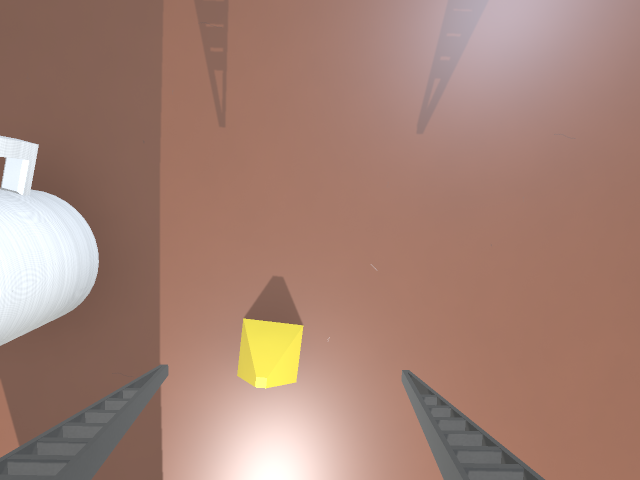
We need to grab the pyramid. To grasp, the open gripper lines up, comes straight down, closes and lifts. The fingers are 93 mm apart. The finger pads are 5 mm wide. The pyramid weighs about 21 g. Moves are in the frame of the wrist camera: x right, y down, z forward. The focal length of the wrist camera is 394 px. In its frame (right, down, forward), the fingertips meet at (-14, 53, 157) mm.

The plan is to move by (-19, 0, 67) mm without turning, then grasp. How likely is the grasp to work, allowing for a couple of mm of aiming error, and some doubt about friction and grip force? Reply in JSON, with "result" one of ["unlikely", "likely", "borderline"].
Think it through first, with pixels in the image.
Open fingertips: (180, 331) and (344, 335)
Their height above the table: 23 mm
Way in: clear.
Between the pads: nothing. They close 6 mm to the side of it.
Answer: {"result": "unlikely"}

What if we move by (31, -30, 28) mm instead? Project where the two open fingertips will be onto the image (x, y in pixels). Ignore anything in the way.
(257, 285) and (455, 291)

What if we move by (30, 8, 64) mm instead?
(265, 346) and (430, 350)
